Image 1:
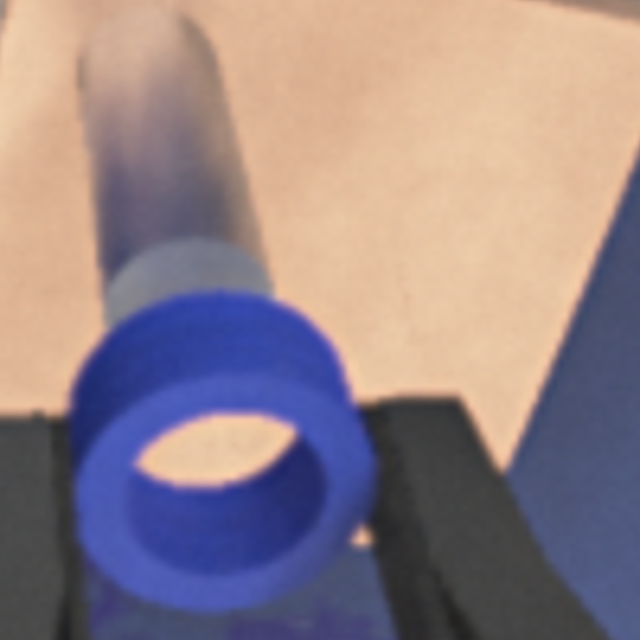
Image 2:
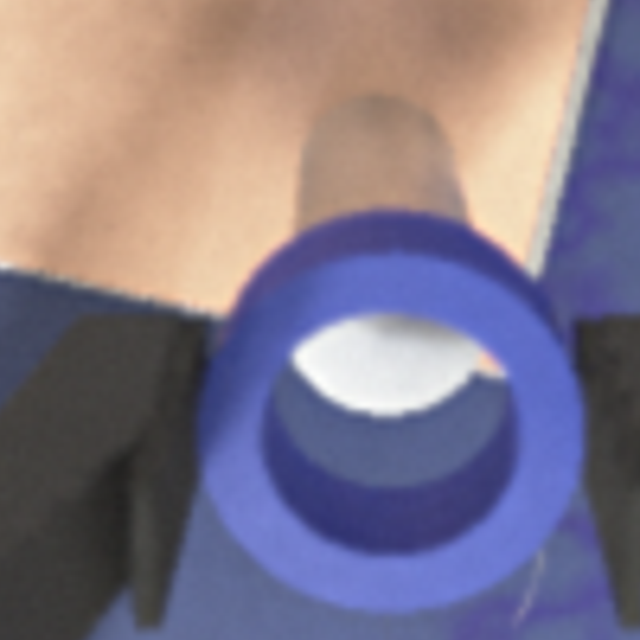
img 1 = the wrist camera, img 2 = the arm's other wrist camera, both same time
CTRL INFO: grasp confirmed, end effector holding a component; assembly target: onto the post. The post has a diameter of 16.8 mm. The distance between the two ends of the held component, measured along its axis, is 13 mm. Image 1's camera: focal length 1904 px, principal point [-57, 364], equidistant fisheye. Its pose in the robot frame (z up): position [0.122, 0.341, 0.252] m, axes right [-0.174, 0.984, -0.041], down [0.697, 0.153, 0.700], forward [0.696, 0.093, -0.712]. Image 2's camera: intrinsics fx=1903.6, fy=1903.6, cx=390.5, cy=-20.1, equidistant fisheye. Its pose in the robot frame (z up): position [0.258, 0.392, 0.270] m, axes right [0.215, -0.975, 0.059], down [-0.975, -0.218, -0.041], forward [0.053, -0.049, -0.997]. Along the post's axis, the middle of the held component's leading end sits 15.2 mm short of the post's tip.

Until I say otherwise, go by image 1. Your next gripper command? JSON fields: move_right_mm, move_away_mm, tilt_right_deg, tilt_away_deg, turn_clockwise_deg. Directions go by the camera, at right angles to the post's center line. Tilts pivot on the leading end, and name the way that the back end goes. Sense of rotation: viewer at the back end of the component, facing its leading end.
{"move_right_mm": -0.1, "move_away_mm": 0.1, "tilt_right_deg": -1, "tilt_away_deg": 0, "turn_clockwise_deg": 0}
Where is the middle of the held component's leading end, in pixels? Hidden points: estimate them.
[208, 408]
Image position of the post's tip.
[190, 313]
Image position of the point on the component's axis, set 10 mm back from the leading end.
[222, 478]
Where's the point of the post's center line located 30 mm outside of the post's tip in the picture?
[224, 516]
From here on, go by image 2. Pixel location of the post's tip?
[387, 314]
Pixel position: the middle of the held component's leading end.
[390, 377]
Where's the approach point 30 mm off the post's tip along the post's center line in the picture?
[397, 449]
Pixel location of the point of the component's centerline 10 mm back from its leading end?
[390, 425]
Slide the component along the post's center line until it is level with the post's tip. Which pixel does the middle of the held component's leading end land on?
[386, 315]
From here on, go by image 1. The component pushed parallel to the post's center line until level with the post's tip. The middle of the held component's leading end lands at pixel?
[191, 312]
